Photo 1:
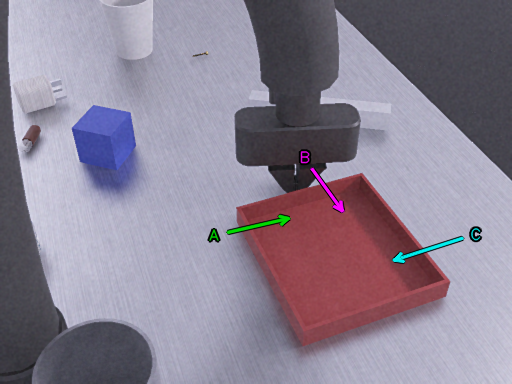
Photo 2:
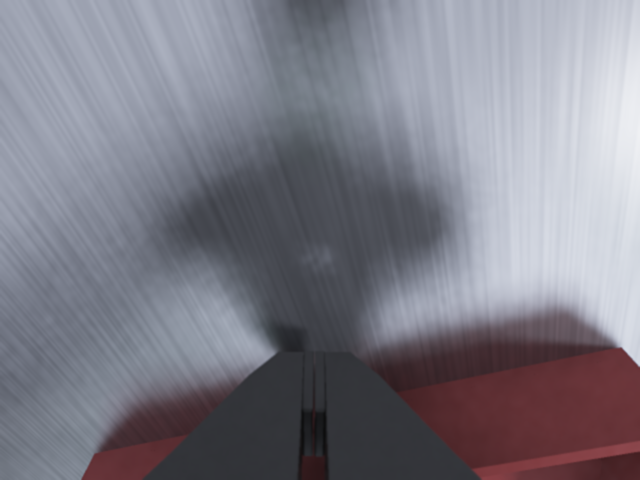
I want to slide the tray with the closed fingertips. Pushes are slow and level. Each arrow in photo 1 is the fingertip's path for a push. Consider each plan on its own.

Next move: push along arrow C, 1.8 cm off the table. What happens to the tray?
It slides, and turns clockwise by about 15° (seen from above).

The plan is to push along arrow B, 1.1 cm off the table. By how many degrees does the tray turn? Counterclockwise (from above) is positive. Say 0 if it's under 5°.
-13

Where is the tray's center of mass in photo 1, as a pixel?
(335, 253)
